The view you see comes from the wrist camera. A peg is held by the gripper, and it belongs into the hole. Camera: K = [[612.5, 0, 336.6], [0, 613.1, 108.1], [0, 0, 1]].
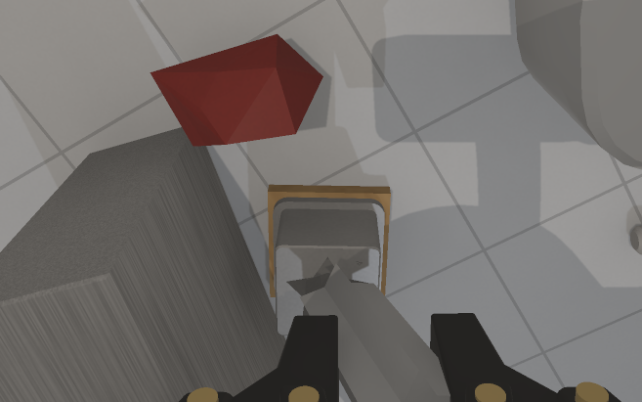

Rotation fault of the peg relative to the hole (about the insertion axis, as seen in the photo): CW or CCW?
CCW
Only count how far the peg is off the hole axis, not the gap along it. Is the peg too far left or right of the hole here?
right
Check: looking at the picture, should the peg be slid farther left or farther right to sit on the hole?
Farther left
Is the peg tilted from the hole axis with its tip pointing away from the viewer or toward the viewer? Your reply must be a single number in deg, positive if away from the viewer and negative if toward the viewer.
+12
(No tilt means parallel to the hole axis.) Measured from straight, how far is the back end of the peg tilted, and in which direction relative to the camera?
12°, toward the camera
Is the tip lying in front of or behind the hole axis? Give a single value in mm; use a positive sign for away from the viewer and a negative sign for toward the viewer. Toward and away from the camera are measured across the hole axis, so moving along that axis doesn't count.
-2.4
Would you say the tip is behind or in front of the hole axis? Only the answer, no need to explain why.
In front
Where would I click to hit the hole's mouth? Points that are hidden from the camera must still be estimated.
(327, 293)
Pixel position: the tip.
(337, 301)
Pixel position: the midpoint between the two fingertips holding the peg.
(384, 347)
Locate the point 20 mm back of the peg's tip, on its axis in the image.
(369, 347)
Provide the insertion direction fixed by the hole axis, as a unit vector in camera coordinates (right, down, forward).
[0.00, -0.35, 0.94]
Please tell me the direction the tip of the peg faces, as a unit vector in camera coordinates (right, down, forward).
[-0.30, -0.14, 0.95]
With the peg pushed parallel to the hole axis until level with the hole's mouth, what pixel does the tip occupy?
(337, 284)
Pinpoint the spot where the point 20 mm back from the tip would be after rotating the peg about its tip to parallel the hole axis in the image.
(337, 369)
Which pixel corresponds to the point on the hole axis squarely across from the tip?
(326, 310)
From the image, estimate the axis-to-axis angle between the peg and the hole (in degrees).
21
